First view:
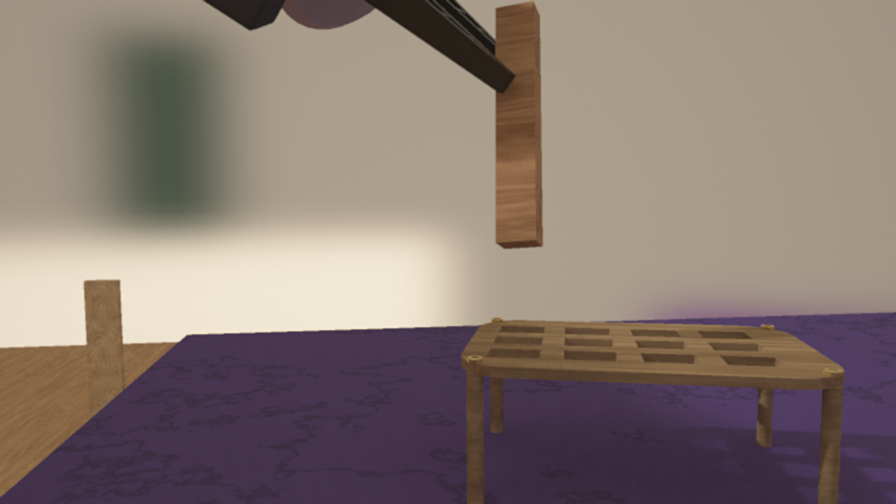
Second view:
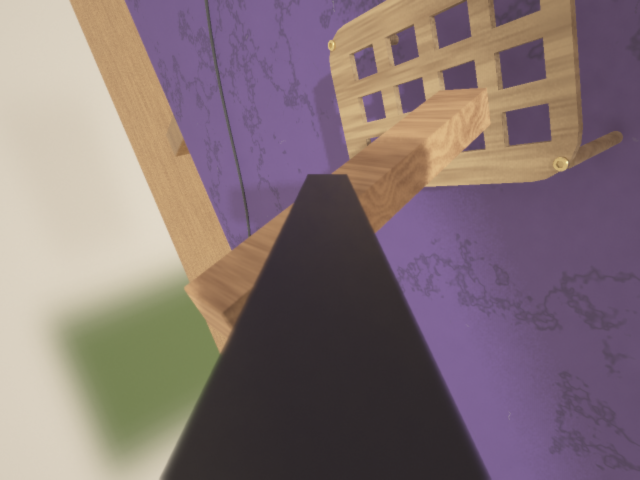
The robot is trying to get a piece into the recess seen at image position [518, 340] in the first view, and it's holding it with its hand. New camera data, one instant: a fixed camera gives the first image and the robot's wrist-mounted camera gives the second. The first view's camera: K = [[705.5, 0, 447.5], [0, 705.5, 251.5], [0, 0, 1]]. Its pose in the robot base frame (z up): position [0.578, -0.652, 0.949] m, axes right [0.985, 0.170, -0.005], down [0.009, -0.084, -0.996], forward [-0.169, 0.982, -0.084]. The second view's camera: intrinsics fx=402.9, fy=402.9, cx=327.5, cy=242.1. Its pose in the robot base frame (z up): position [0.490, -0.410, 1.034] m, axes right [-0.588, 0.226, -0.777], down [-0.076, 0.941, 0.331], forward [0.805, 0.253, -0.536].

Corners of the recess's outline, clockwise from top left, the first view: (496, 336), (542, 337), (541, 344), (493, 343)
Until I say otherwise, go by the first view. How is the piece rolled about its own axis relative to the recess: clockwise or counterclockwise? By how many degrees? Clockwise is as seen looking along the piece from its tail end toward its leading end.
Clockwise, 11°
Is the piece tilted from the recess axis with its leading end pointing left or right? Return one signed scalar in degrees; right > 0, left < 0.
1
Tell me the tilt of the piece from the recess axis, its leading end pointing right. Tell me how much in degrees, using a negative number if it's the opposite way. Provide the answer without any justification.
1
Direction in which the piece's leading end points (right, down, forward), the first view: [-0.01, 0.98, -0.20]
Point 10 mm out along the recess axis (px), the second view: (502, 68)
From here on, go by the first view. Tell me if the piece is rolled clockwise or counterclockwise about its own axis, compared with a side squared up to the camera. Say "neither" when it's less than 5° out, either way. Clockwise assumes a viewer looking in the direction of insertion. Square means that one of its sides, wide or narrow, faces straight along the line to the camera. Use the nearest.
Clockwise
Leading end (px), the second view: (465, 106)
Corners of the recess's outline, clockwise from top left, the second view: (493, 53), (542, 36), (546, 78), (498, 90)
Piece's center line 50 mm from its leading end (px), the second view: (352, 202)
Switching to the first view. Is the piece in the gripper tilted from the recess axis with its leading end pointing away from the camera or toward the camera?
Toward
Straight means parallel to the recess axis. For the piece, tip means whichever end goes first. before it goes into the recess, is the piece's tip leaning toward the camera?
yes
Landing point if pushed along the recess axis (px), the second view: (522, 92)
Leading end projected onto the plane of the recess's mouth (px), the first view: (519, 335)
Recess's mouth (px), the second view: (519, 65)
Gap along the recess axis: 32 mm
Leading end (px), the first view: (519, 245)
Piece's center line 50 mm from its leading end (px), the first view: (518, 109)
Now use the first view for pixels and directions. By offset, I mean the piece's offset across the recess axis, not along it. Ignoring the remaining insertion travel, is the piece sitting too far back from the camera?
Yes.
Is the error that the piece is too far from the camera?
Yes
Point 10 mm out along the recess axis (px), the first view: (518, 311)
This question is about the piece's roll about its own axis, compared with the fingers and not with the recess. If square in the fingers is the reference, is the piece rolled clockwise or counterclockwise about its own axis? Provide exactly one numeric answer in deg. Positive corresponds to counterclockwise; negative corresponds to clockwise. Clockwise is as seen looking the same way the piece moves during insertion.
12
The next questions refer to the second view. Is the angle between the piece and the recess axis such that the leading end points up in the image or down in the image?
Up
